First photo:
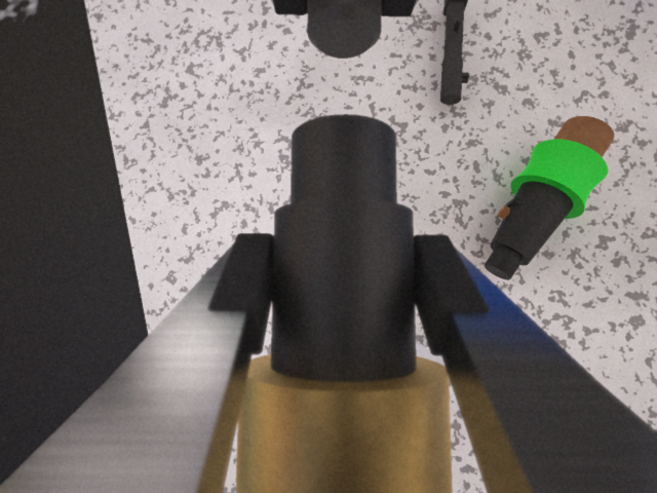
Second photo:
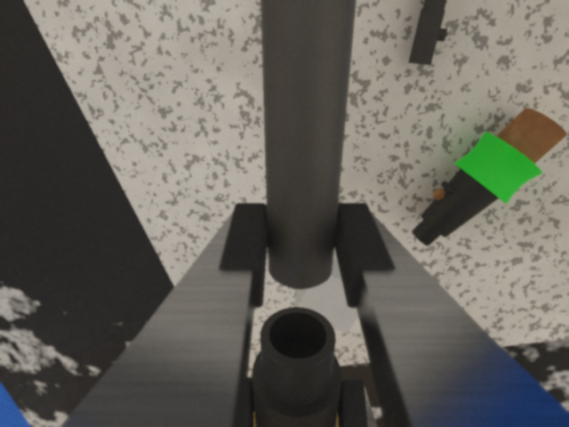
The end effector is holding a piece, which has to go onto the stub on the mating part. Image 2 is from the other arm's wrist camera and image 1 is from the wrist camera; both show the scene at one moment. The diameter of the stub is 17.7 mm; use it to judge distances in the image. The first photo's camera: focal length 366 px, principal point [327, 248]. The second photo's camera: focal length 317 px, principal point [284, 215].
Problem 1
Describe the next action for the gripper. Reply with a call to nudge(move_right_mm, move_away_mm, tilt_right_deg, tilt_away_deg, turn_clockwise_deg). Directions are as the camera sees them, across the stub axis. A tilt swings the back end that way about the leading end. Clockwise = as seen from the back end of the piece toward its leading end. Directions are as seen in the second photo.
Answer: nudge(0.1, -0.2, 0, 0, 0)
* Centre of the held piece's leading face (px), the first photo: [343, 138]
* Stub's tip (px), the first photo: [344, 40]
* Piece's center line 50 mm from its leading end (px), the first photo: [342, 361]
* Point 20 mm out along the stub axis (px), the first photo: [343, 120]
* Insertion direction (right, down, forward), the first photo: [0.01, -0.99, 0.12]
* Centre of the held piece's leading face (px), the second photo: [297, 333]
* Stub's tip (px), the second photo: [299, 272]
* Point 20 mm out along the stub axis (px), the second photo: [298, 324]
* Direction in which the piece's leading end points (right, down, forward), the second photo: [0.00, -0.88, -0.47]
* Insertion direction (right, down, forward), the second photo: [0.00, -0.88, -0.47]
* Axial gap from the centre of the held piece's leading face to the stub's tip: 24.3 mm
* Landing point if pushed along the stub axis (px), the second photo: [299, 272]
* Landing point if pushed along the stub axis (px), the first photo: [343, 41]
